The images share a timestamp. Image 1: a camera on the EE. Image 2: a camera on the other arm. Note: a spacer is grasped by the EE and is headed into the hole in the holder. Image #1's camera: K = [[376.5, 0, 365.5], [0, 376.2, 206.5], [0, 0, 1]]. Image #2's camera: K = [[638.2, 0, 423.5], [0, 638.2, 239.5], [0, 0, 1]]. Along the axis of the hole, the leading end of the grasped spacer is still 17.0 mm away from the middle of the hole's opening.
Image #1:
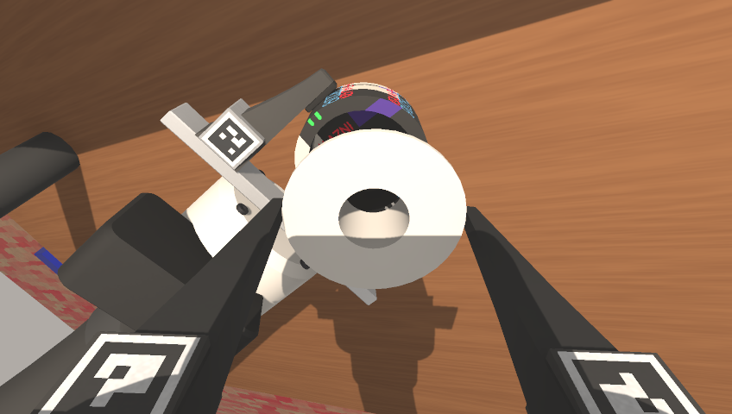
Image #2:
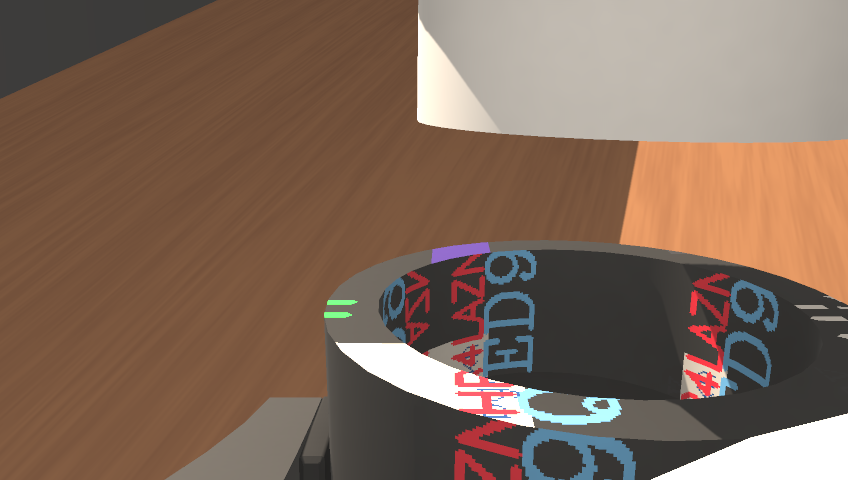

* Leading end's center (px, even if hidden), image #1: (373, 186)
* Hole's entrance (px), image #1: (362, 164)
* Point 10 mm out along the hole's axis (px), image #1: (361, 175)
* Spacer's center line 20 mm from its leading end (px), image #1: (373, 218)
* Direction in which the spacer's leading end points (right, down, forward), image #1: [0.00, -0.50, 0.86]
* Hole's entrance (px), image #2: (583, 301)
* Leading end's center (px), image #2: (620, 122)
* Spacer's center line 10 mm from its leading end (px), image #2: (629, 11)
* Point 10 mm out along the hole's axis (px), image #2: (589, 200)
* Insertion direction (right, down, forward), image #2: [0.00, 0.97, 0.24]
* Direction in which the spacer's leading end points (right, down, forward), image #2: [-0.01, 0.97, 0.25]
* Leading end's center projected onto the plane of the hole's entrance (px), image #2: (608, 293)
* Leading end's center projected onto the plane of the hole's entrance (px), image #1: (372, 166)

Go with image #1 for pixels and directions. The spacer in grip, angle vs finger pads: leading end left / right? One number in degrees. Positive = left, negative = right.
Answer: 0

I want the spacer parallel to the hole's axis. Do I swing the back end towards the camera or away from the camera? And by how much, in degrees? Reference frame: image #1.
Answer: Towards, 1°

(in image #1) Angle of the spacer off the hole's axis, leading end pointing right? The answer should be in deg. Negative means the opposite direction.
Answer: 0

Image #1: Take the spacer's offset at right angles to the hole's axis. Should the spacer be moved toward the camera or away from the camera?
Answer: toward the camera

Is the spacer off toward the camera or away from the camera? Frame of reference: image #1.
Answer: away from the camera

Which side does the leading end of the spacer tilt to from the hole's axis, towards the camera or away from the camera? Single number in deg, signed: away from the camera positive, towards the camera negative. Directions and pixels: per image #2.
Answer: 0

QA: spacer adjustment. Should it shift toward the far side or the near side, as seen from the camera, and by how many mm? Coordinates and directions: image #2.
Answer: Near side, 3.2 mm
